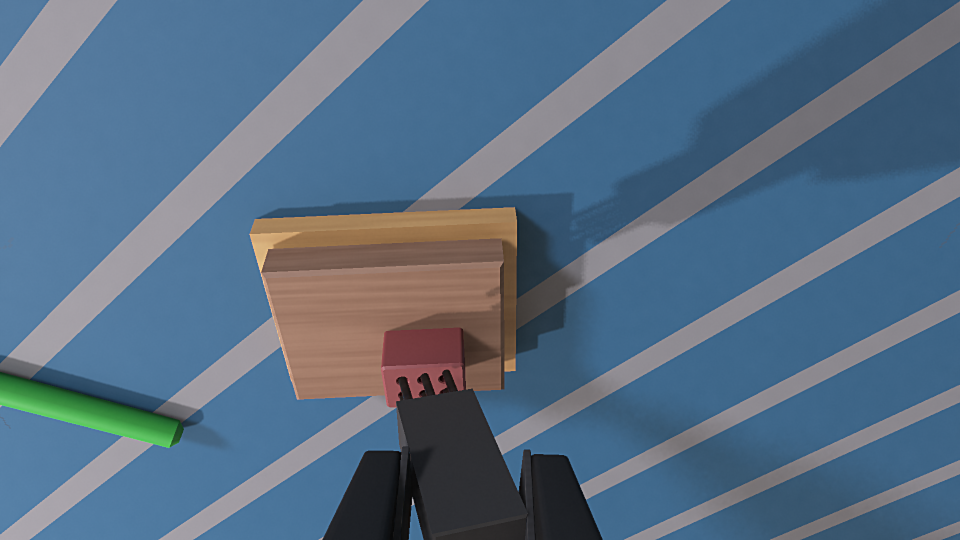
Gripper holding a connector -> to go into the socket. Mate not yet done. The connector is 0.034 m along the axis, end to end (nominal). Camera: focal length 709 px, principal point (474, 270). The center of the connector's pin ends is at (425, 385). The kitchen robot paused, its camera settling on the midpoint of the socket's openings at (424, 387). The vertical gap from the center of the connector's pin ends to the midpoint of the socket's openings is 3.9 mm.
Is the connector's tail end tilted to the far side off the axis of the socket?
no
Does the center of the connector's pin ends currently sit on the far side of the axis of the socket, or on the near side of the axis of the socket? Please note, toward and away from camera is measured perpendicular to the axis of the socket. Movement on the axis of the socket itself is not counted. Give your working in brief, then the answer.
Leading end at (425, 385), socket at (424, 387)
Gap along the axis ≈ 3.9 mm
Pushed straight in, it lands at (425, 367)
Its miss has a component of 19.7 px to the near side
Scale that way ≈ 4.13 px/mm
Offset = 19.7 / 4.13 = 4.8 mm
Answer: near side
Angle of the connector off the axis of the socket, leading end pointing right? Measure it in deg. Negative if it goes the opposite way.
-12
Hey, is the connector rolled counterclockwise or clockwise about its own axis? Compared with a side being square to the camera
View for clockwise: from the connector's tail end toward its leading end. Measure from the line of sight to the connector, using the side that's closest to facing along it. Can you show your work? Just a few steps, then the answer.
Across its leading end, its midline runs from (400, 389) to (449, 381)
Square to the camera, that would run from (401, 394) to (448, 377)
So it's rolled about 13° clockwise
Answer: clockwise
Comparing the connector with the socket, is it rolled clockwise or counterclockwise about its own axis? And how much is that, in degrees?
3 degrees clockwise
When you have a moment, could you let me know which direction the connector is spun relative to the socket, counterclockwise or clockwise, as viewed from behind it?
Clockwise
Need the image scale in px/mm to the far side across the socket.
4.0
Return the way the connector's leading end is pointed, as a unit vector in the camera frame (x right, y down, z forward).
[-0.26, -0.43, 0.86]
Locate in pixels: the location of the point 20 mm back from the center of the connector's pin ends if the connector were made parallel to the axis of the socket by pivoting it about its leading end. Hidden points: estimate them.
(422, 495)
